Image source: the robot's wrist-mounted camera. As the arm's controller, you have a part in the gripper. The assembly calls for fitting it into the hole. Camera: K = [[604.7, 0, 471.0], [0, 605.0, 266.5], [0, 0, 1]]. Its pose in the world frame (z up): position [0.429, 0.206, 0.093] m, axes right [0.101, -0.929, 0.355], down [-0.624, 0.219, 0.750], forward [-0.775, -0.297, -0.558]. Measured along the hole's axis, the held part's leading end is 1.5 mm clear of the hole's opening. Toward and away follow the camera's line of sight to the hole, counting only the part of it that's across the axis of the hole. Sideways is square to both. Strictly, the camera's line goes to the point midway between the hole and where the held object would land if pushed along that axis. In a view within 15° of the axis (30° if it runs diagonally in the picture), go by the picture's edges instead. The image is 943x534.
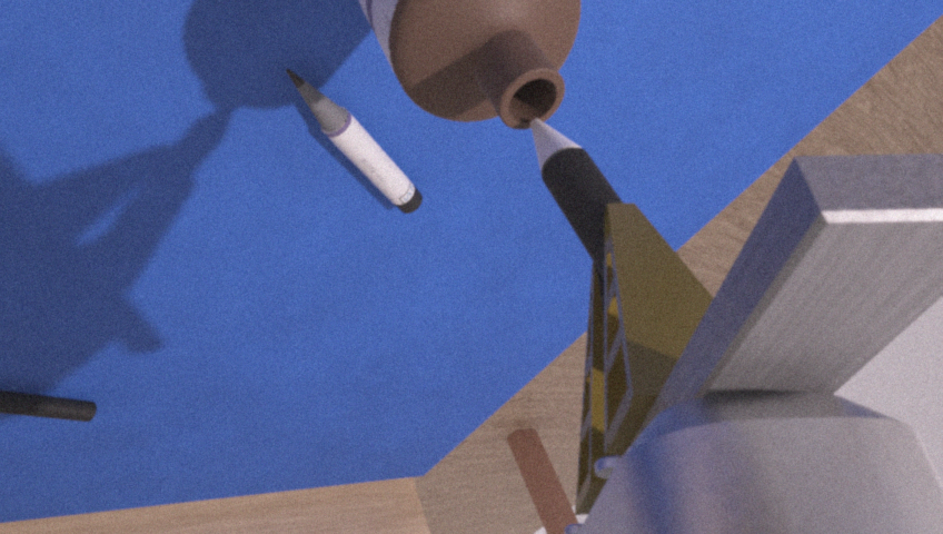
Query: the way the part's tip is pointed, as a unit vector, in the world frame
[0.00, 0.00, -1.00]
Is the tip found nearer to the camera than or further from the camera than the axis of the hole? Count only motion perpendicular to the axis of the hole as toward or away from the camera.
Further
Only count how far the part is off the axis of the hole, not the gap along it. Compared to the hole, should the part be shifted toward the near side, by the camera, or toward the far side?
Toward the near side, 4.5 mm.
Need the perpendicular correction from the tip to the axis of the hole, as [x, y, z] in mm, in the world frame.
[5.0, 0.8, 0.0]
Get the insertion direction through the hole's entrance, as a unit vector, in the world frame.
[0.00, 0.00, -1.00]
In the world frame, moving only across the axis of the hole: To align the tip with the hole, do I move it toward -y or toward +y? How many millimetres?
0.8 mm +y
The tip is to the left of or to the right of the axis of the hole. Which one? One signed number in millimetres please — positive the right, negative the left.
-2.3
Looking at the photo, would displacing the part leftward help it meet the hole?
No
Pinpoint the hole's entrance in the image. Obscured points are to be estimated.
(532, 101)
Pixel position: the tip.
(534, 122)
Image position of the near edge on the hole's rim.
(522, 85)
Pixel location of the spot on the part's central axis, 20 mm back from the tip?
(572, 178)
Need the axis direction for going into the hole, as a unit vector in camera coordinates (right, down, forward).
[-0.35, -0.75, 0.56]
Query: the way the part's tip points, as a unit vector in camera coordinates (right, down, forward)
[-0.36, -0.75, 0.56]
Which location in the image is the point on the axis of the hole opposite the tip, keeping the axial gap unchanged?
(535, 105)
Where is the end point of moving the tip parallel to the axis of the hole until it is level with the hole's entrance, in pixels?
(532, 118)
